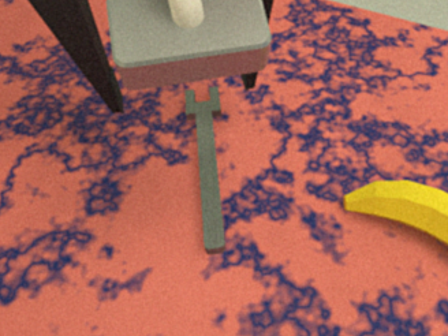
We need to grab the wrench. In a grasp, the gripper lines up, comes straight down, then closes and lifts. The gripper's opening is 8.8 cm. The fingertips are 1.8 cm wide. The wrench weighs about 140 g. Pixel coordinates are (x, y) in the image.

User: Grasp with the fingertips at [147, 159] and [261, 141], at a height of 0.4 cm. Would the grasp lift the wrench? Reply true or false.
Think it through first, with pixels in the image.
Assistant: Way in: clear.
The fingers overlap it by 0.4 cm from their tips.
Width at the pads: 1.2 cm
Once gripped, the pads press on it head-on.
Weight: about 140 g
Center of mass: [207, 151], 0.2 cm horizontally from the middle of where it's gripped
The pads can hold that.
Answer: true
